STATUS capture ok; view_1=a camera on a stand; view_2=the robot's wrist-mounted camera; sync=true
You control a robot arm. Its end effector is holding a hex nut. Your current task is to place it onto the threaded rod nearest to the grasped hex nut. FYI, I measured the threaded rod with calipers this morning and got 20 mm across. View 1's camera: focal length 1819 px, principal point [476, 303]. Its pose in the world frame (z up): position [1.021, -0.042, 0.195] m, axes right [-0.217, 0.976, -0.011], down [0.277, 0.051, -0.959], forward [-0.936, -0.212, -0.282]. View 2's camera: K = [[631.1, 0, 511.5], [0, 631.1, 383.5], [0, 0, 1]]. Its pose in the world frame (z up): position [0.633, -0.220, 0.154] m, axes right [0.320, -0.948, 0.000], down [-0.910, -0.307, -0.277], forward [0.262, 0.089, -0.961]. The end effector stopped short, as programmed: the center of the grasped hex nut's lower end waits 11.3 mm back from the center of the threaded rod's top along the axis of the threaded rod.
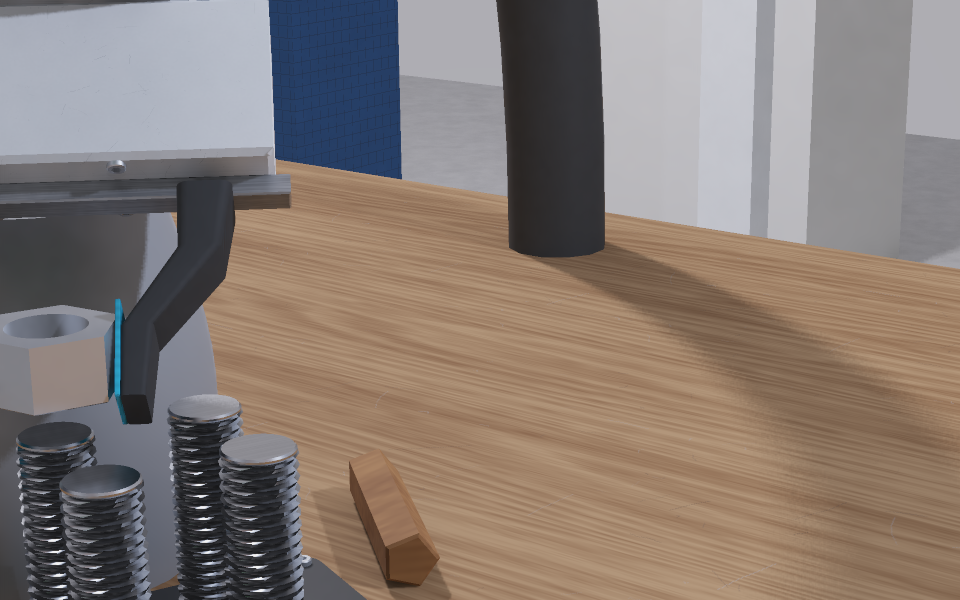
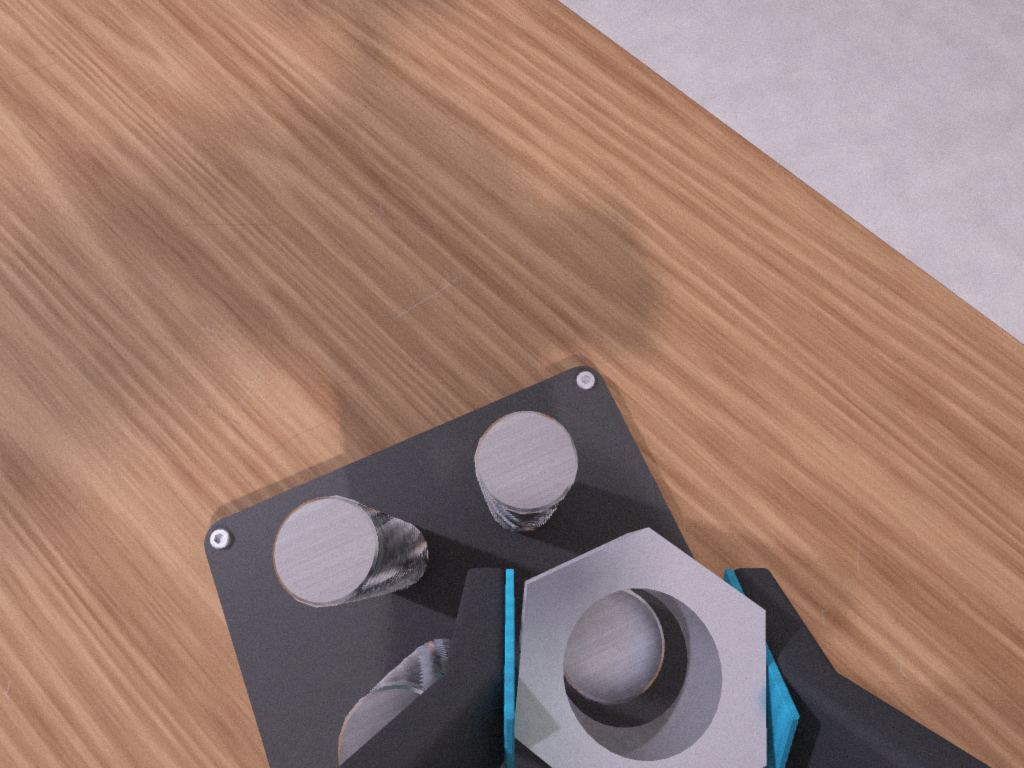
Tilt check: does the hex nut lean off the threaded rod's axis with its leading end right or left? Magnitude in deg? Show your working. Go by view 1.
Leading end at [51, 391]
10 mm back along its center line: [48, 353]
If it were straight, that would be at [48, 353]
The difference has a component of 0.0 px left
At about 4.15 px/mm, that's 0.0 / 4.15 = 0.0 mm
Its rear end leans asin(0.0 / 10) = 0° that way
So: 0 deg

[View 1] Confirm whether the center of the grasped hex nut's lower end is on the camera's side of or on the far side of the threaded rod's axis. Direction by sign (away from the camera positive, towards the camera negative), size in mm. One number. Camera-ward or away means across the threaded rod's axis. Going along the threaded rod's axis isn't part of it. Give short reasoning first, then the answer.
Leading end at [51, 391], threaded rod at [54, 434]
Gap along the axis ≈ 11.3 mm
Pushed straight on, it lands at [55, 433]
Its miss has a component of 0.5 px away from the camera
Scale that way ≈ 1.35 px/mm
Offset = 0.5 / 1.35 = 0.4 mm
So: 0.4
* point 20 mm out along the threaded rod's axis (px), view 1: [48, 358]
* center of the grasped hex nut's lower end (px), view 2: [620, 654]
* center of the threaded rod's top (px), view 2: [610, 643]
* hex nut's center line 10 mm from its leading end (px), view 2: [632, 663]
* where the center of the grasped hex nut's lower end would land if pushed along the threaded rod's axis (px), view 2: [610, 645]
